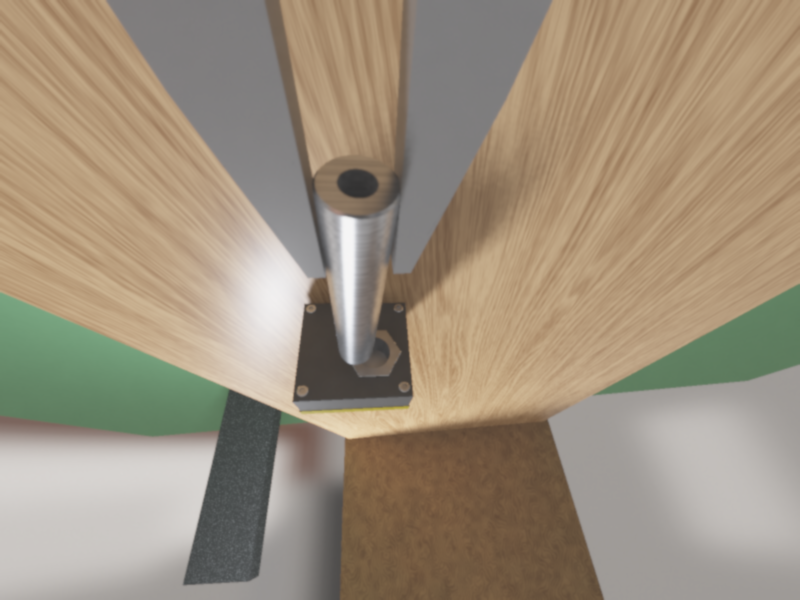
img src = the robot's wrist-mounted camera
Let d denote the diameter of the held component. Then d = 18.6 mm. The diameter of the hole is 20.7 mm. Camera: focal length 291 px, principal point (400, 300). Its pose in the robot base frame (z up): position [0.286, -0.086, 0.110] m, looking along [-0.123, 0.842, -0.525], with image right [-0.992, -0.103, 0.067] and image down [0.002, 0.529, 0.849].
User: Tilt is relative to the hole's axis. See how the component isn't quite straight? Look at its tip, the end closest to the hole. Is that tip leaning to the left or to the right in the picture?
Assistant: Left

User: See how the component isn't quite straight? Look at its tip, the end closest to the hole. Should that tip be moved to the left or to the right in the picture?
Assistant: Right

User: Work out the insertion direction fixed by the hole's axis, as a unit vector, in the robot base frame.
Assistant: [-0.01, 1.00, 0.00]

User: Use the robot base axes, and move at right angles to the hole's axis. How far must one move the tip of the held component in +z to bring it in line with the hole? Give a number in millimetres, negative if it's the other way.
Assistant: -5.4

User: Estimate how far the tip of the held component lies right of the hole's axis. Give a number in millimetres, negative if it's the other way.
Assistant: -10.0

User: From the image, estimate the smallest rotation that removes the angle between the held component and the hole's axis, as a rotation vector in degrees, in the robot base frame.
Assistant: [5, 0, 2]

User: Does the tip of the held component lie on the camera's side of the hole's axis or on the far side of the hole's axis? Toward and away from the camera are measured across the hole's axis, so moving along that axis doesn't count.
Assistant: Camera's side

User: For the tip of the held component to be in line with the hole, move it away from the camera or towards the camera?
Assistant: Away

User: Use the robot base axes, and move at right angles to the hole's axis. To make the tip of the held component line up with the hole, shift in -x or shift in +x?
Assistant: -x

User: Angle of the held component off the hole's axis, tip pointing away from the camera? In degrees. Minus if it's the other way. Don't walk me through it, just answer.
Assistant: +5

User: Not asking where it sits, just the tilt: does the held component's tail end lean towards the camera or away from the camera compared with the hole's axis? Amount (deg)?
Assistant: Towards, 5 deg
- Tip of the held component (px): (356, 347)
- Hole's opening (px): (373, 352)
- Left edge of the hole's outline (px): (356, 352)
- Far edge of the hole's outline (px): (373, 337)
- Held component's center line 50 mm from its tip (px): (356, 309)
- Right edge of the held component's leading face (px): (373, 347)
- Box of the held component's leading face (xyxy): [339, 331, 373, 364]
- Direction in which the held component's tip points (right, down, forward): [-0.14, 0.45, 0.88]
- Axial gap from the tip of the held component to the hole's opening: 20.7 mm
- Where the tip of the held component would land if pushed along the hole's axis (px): (357, 361)
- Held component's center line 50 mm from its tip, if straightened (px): (352, 299)
